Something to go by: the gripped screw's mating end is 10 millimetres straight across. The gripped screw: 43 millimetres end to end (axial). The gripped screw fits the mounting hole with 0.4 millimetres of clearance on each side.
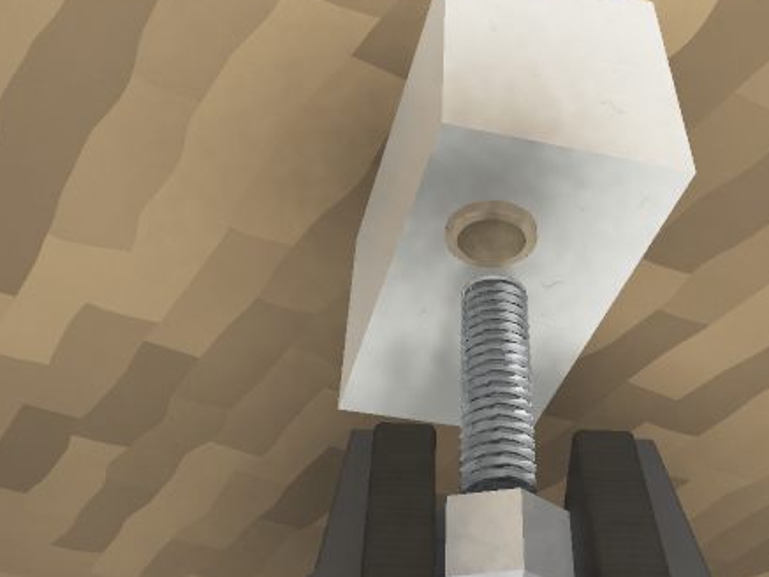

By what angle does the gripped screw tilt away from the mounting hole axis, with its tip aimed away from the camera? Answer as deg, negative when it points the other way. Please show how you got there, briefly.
If it were straight, the gripped screw would be seen about 55° from end-on
It's seen about 55° from end-on
Its tail end leans 55 - 55 = 0°
Final answer: 0
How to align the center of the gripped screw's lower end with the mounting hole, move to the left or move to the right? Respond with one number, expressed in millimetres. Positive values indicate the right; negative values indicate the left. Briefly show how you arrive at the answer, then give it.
Tip at (494, 292), mounting hole at (491, 241)
Gap along the axis ≈ 9.5 mm
Pushed straight in, it lands at (492, 241)
Its miss has a component of 1.4 px to the right
Scale that way ≈ 6.36 px/mm
Offset = 1.4 / 6.36 = 0.2 mm
Final answer: -0.2
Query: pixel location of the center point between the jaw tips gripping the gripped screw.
(498, 489)
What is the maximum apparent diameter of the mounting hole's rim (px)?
69 px
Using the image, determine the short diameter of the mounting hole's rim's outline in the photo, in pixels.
43 px
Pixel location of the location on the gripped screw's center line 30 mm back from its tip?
(498, 494)
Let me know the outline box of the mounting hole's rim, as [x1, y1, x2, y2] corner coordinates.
[457, 219, 525, 262]
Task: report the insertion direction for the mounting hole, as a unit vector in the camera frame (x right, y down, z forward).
[0.01, -0.65, 0.76]
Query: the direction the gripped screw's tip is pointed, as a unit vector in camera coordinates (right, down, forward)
[0.01, -0.65, 0.76]
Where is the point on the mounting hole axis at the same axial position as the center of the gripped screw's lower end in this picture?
(492, 291)
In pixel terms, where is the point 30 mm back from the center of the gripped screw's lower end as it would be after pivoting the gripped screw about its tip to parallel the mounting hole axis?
(500, 494)
